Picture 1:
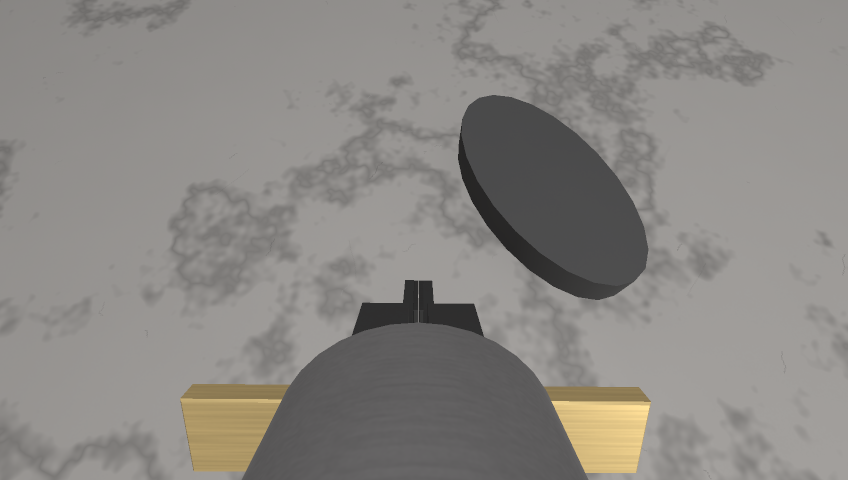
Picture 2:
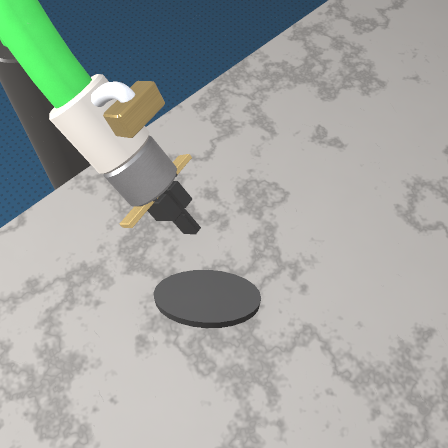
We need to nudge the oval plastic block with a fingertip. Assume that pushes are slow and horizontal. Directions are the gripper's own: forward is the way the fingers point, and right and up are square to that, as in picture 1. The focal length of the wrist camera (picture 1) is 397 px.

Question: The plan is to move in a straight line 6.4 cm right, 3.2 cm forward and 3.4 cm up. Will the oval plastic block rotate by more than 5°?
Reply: Yes.

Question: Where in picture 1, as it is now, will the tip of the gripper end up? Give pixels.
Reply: (568, 203)

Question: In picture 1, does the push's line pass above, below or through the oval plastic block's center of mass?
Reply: Below it

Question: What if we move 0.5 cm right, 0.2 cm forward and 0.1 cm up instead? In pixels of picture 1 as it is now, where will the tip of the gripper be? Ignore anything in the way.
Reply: (431, 302)
